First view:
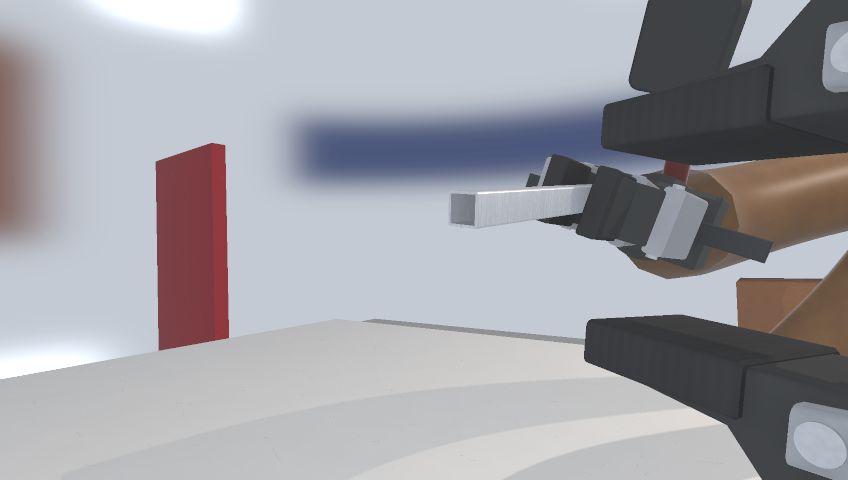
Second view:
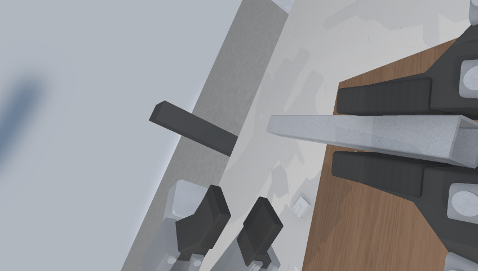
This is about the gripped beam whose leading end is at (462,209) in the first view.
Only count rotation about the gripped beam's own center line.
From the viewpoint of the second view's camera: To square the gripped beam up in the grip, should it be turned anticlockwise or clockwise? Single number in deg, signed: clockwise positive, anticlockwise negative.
-13
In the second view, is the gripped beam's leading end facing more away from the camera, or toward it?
away
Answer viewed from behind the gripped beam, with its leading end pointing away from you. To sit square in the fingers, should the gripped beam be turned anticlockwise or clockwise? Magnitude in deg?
anticlockwise, 13°
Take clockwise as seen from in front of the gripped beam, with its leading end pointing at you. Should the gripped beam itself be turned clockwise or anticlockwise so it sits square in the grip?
clockwise
